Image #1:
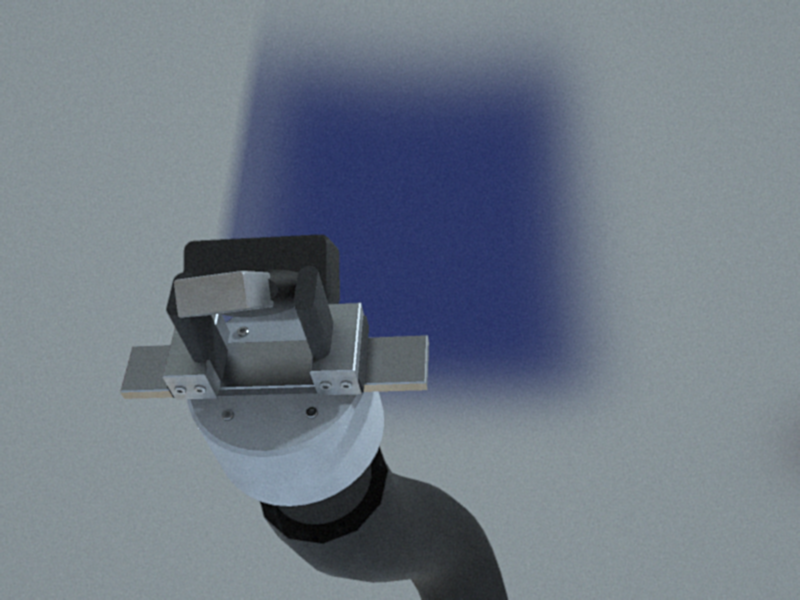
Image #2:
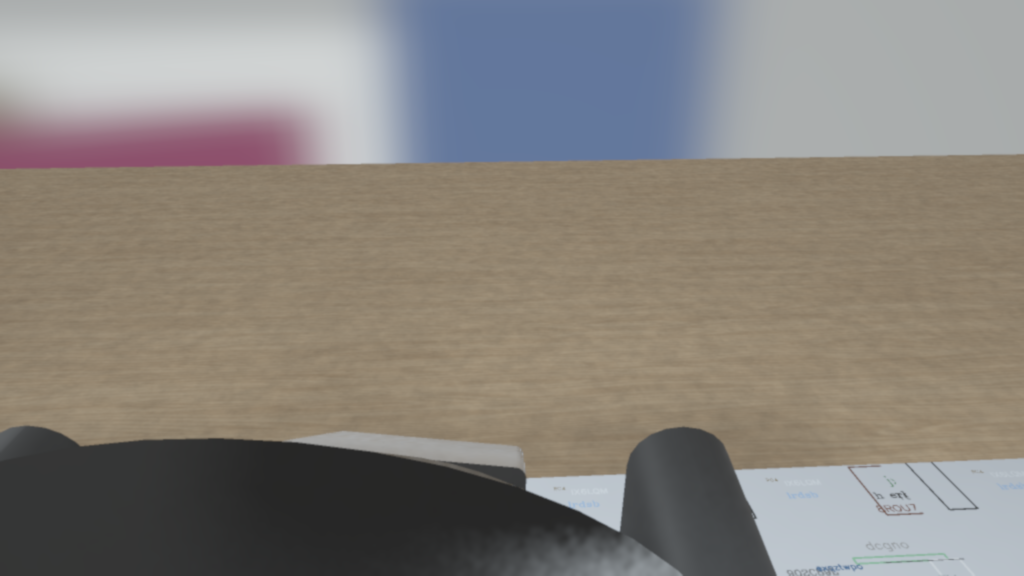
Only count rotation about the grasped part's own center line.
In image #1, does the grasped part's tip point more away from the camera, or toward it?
toward

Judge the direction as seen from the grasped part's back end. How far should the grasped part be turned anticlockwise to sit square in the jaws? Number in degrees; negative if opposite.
+5

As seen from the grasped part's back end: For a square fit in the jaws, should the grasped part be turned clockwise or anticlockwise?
anticlockwise
